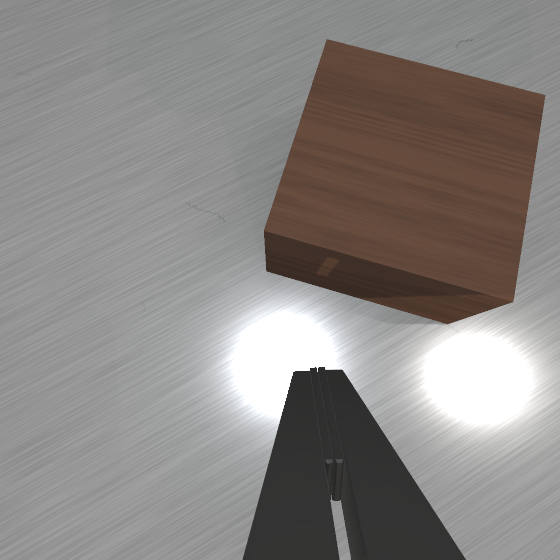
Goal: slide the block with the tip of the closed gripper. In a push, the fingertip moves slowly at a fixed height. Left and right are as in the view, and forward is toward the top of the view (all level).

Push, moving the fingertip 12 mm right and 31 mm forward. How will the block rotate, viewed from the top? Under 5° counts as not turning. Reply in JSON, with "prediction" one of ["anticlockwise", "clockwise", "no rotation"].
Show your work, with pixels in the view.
The push goes from (316, 384) to (363, 257).
In the view, it goes mostly up.
The center of mass is at (391, 192). Projected to the push's height, it's at (383, 205).
The push's line passes through the center of mass.
Pushing up, through the center of mass, slides it with almost no turn.
Answer: {"prediction": "no rotation"}

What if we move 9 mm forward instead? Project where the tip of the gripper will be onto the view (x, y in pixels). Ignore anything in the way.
(315, 343)

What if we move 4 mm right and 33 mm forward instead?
(329, 249)
